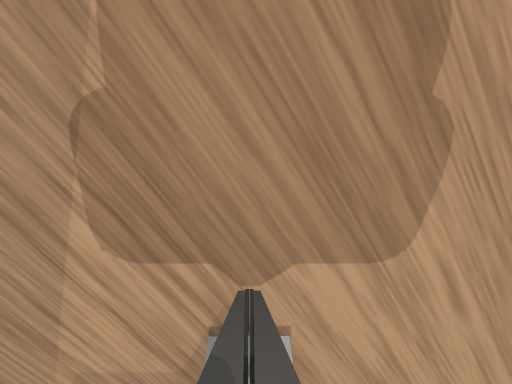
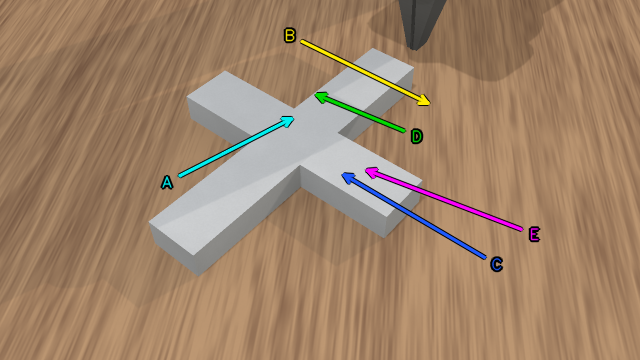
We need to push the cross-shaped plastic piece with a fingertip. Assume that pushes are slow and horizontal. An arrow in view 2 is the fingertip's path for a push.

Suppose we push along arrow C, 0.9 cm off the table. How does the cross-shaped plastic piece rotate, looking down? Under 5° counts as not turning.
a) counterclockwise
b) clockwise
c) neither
c
